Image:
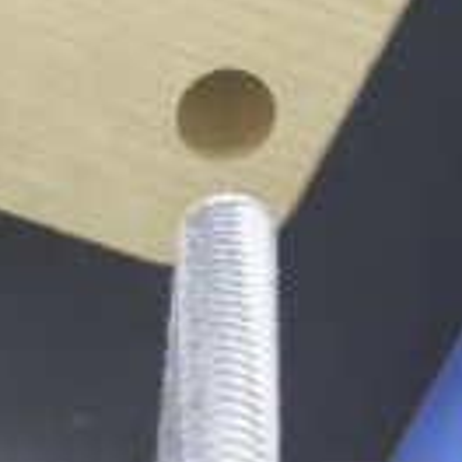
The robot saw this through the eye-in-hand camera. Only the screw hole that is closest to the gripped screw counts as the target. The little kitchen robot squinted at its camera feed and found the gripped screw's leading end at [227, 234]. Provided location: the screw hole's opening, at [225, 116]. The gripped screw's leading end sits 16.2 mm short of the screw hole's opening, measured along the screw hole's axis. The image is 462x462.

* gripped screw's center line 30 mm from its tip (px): [219, 412]
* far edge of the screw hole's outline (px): [229, 162]
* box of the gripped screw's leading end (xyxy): [179, 192, 274, 275]
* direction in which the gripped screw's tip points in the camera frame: [0.14, -0.65, 0.74]
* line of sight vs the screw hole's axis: 25 deg
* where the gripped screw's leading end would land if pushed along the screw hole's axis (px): [221, 160]

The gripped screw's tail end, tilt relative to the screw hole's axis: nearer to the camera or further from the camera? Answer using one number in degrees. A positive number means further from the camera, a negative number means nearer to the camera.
-1

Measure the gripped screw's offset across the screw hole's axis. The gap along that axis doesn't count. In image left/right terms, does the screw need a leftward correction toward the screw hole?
No

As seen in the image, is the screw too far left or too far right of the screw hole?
Too far left

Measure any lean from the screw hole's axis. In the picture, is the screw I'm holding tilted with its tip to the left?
No

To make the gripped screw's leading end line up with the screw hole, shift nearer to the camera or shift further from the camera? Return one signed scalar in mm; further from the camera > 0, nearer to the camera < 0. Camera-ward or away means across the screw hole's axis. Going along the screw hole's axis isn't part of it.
-5.1

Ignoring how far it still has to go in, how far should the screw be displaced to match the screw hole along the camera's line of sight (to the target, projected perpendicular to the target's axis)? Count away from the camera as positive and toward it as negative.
-5.1 mm
